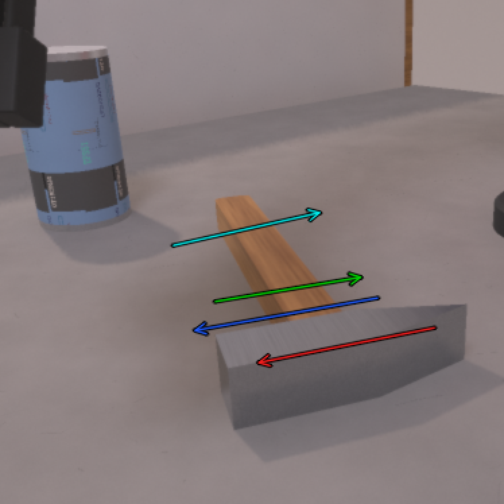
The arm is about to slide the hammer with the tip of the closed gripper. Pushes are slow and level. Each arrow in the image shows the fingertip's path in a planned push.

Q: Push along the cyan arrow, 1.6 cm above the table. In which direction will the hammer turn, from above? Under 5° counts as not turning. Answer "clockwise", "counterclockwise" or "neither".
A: clockwise
